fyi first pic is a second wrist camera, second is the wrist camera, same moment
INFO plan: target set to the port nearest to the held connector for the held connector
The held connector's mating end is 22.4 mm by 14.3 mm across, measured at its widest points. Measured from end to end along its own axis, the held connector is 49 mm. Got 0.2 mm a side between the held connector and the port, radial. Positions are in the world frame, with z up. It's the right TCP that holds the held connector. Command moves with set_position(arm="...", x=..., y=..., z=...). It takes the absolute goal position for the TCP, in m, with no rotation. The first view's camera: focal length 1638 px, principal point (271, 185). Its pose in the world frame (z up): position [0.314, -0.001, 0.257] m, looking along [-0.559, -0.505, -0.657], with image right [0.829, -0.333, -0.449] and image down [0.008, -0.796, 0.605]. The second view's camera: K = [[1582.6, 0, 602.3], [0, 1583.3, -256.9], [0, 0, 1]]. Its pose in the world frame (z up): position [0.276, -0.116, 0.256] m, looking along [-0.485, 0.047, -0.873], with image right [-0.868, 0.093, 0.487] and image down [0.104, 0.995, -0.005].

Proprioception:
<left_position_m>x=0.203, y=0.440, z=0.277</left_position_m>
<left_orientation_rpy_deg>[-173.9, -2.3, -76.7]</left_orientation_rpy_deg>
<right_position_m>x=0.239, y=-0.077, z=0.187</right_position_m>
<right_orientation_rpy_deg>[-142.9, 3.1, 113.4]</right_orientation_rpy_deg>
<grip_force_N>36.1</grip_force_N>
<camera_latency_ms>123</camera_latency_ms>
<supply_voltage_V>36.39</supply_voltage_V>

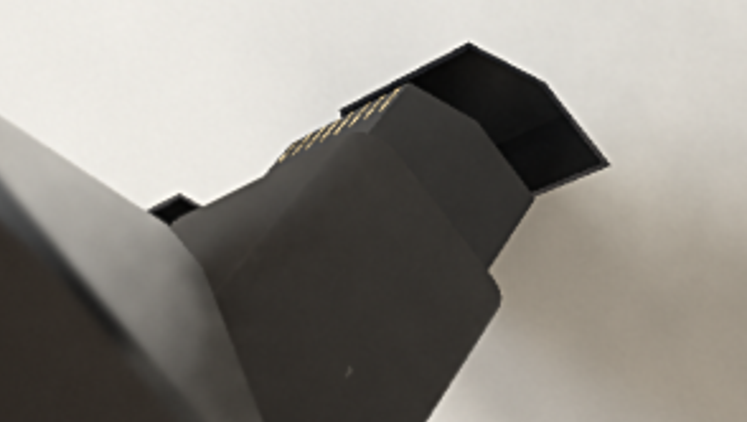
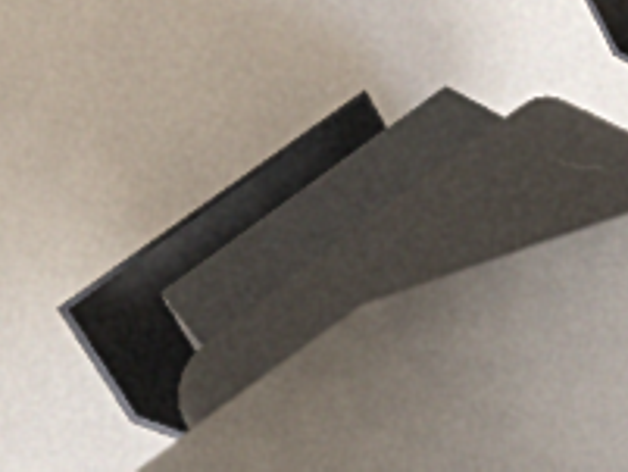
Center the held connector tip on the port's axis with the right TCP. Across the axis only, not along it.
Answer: set_position(arm="right", x=0.244, y=-0.076, z=0.187)
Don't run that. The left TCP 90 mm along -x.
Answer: set_position(arm="left", x=0.113, y=0.440, z=0.277)
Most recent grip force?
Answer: 36.1 N
